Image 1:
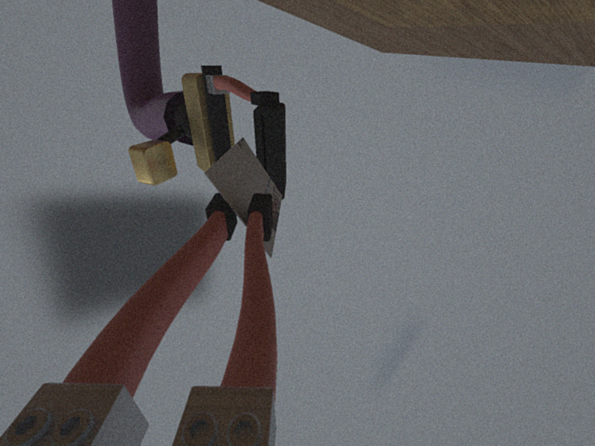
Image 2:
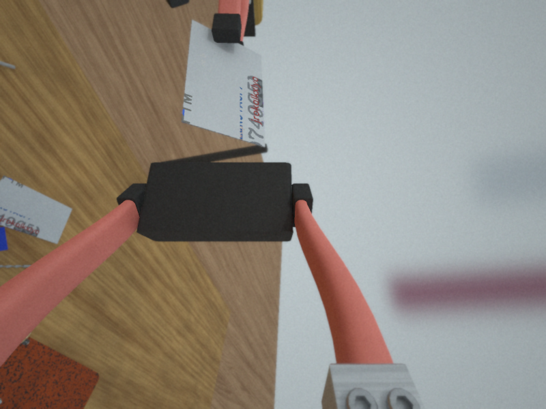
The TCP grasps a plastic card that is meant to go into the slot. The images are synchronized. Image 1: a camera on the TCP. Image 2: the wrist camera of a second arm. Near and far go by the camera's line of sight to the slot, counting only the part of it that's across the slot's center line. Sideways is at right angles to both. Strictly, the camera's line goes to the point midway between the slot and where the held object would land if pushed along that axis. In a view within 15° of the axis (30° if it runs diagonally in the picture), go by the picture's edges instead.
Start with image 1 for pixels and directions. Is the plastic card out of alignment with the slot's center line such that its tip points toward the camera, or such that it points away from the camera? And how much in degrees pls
Away, 2°
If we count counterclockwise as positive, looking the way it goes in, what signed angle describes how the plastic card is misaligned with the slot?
31°
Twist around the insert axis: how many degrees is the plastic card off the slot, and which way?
31°, counterclockwise
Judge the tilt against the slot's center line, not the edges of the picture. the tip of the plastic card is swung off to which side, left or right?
right
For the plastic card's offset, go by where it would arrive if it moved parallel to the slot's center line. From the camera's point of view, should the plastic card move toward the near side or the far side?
Toward the near side.
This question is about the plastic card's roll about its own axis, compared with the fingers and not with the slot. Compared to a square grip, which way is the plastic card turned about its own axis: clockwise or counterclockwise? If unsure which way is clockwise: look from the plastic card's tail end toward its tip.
Counterclockwise
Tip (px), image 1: [263, 168]
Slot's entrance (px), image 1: [264, 150]
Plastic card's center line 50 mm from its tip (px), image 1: [252, 192]
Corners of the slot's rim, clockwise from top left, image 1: [261, 115], [263, 115], [267, 180], [265, 180]
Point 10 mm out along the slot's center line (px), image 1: [263, 153]
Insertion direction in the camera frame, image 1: [0.01, -0.51, 0.86]
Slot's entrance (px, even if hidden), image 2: [210, 168]
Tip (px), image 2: [226, 135]
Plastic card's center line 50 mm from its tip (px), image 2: [228, 75]
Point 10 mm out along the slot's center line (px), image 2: [212, 154]
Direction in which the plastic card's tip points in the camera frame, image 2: [0.05, 0.94, -0.35]
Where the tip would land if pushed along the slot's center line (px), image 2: [224, 170]
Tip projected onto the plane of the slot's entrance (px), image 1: [266, 158]
